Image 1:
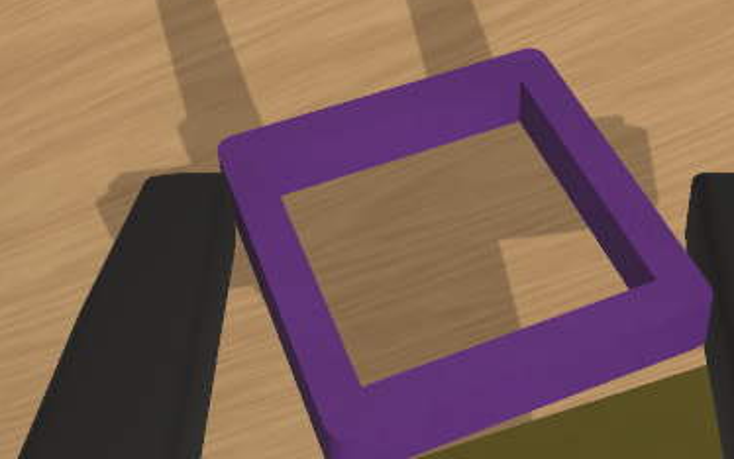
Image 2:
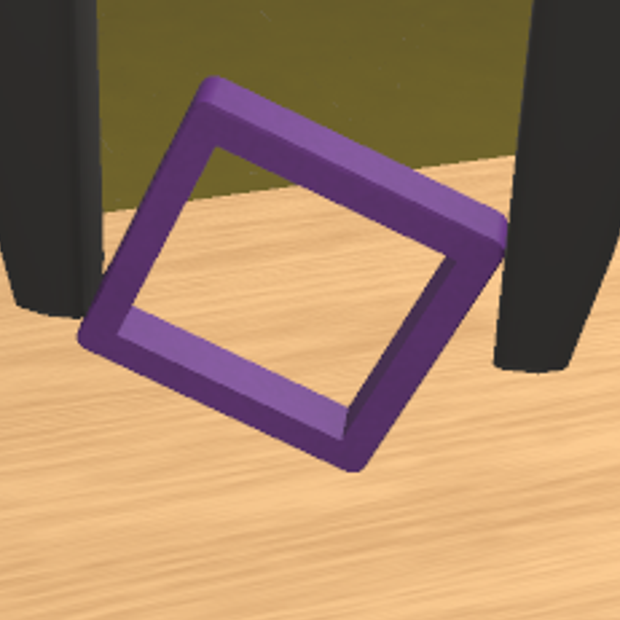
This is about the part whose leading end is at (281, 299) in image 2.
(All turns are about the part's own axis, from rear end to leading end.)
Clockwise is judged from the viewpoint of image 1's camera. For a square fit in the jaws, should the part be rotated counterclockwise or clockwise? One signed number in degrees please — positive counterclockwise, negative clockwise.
-23

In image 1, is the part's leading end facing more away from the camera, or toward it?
away

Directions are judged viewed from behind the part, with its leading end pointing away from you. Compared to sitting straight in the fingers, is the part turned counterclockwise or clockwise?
counterclockwise
